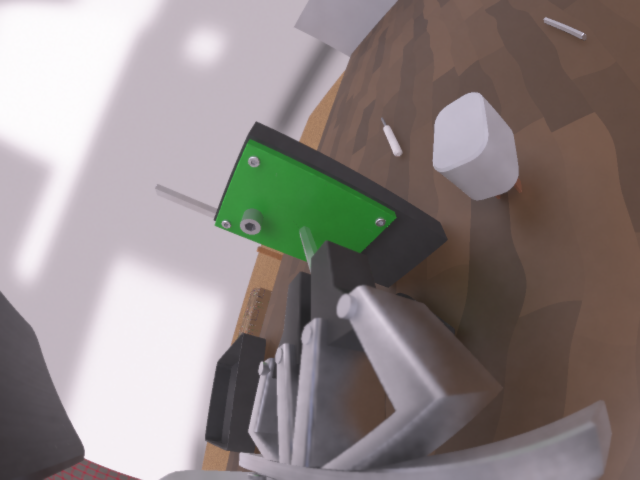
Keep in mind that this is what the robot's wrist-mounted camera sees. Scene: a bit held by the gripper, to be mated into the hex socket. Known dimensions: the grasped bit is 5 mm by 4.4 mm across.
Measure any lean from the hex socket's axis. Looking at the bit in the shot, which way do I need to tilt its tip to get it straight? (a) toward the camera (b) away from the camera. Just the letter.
a
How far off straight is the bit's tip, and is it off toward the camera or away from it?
21°, away from the camera
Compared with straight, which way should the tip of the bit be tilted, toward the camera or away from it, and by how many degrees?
Toward the camera, 21°
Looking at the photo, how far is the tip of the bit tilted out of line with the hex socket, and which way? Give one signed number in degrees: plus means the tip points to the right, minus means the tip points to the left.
-7°
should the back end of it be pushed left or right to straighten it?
left
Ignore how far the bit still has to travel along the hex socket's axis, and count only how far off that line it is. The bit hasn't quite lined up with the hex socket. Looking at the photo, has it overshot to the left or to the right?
It has overshot to the right.
